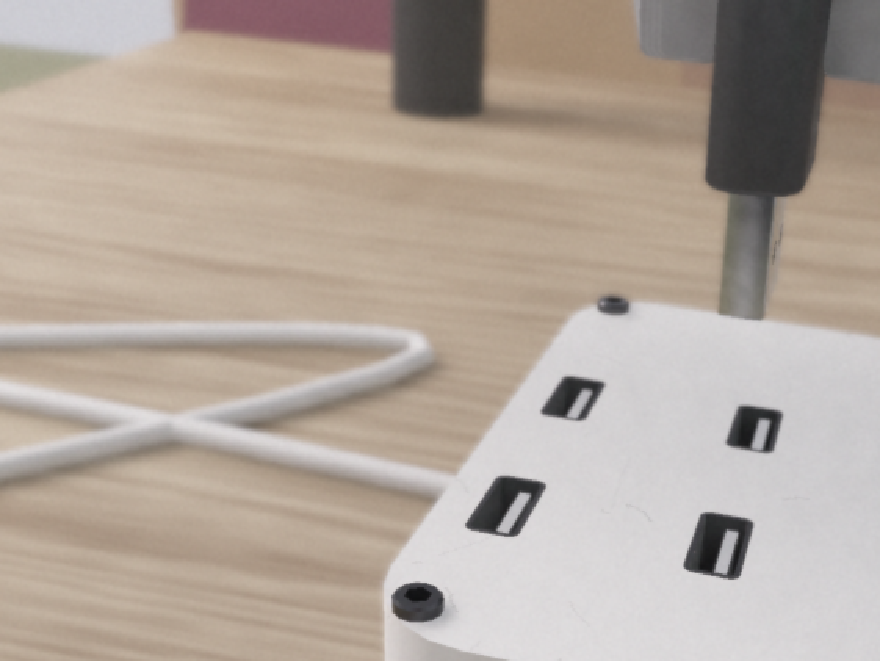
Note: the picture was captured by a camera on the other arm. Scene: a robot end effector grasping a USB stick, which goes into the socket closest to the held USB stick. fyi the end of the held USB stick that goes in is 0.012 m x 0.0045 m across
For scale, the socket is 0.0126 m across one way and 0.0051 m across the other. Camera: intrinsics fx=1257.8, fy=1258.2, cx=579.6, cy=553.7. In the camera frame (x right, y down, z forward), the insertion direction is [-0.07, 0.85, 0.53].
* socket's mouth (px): (719, 544)
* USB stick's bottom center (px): (748, 298)
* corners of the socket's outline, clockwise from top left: (706, 514), (748, 522), (733, 576), (688, 568)
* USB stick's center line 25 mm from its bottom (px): (775, 25)
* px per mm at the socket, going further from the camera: 4.5
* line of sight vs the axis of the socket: 59°
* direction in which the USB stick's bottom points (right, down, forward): [-0.03, 0.85, 0.52]
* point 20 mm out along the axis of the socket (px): (743, 383)
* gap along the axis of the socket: 31.2 mm
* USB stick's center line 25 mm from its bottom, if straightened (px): (787, 26)
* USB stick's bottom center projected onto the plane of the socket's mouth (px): (709, 565)
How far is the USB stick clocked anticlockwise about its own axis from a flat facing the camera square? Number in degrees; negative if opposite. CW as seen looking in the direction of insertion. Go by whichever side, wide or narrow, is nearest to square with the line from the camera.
-6
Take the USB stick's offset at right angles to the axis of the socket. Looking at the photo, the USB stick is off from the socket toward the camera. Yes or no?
Yes
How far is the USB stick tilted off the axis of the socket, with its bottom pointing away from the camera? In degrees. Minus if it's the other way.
0
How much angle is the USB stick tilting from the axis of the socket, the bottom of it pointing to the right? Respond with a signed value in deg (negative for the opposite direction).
2
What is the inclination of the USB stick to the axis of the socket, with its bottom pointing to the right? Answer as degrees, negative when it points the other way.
2
